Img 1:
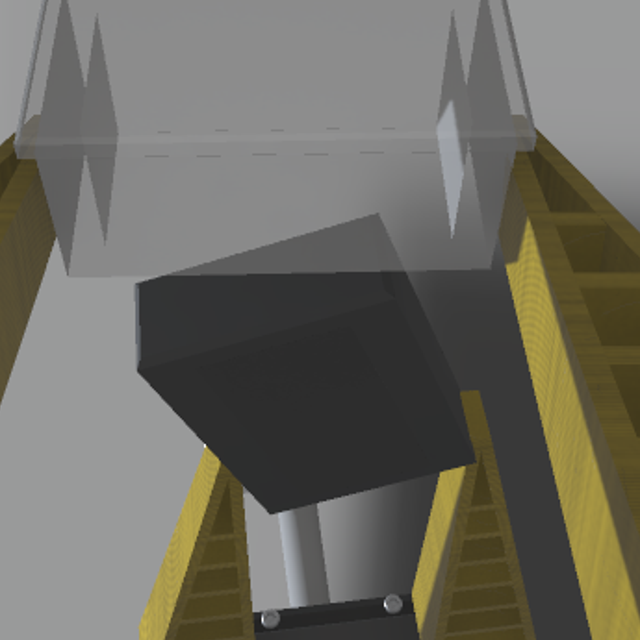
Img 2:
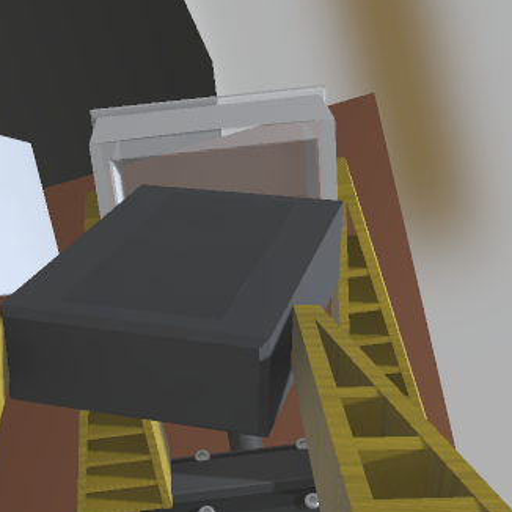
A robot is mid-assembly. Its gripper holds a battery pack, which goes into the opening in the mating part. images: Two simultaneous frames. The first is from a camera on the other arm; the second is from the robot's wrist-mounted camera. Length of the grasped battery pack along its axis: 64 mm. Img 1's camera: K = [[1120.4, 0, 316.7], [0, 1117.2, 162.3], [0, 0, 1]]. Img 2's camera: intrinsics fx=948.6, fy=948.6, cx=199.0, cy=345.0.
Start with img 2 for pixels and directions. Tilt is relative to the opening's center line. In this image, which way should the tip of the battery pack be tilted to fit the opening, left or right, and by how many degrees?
Left, 18 degrees
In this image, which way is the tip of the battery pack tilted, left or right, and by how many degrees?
Right, 18 degrees
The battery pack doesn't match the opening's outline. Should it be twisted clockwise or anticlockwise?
anticlockwise
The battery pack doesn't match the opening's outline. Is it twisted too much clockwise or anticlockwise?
clockwise
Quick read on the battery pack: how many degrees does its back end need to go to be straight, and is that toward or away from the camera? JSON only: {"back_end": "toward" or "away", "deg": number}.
{"back_end": "away", "deg": 3}
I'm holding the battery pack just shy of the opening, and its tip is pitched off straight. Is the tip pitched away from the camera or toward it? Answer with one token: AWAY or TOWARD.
AWAY
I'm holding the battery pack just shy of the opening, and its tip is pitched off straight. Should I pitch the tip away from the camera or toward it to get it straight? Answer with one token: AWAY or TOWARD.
TOWARD
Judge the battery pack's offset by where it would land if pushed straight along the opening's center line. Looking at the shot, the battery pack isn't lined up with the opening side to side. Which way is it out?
Right
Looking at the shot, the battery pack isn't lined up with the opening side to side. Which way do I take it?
Left
